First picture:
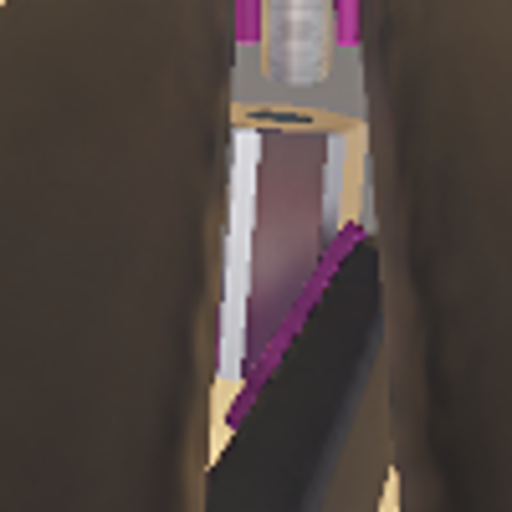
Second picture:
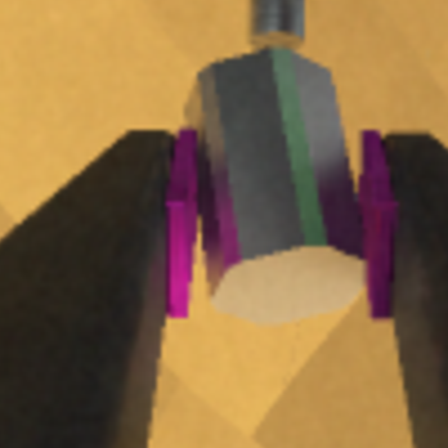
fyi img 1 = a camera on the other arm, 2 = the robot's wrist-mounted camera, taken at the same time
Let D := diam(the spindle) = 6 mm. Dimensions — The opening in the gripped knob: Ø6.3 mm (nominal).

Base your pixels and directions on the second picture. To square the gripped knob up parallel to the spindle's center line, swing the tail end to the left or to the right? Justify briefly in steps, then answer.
Leading end at (258, 91)
20 mm back along its center line: (287, 260)
If it were straight, that would be at (256, 282)
The difference has a component of 30.1 px to the right
At about 10.21 px/mm, that's 30.1 / 10.21 = 2.9 mm
Its tail end leans asin(2.9 / 20) = 8° that way, so its leading end points to the left
=> left
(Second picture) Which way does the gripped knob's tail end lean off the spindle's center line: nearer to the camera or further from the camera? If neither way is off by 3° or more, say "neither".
nearer
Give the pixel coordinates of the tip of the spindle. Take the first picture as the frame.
(295, 70)
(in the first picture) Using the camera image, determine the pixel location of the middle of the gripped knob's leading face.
(280, 116)
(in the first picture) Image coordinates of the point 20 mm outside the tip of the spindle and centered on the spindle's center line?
(291, 261)
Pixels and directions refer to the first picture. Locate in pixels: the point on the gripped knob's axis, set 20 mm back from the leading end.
(263, 328)
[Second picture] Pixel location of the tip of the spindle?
(276, 41)
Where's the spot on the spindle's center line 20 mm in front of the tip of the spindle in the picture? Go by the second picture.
(275, 229)
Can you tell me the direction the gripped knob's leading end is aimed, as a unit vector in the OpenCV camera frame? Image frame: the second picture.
[-0.13, -0.81, 0.57]
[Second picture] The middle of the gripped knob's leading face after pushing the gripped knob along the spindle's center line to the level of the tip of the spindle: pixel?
(258, 42)
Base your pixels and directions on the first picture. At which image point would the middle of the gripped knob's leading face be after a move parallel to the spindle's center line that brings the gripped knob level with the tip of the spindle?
(280, 63)
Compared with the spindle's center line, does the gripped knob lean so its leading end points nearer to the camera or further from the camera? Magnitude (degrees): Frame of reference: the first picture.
further, 19°
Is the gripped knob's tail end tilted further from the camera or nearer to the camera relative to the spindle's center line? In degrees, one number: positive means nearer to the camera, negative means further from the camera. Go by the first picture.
19
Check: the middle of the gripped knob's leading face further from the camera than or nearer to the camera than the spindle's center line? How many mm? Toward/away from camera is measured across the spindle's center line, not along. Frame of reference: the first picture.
further, 1.3 mm
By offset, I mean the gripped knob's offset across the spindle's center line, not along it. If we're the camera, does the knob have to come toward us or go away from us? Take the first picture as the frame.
toward us
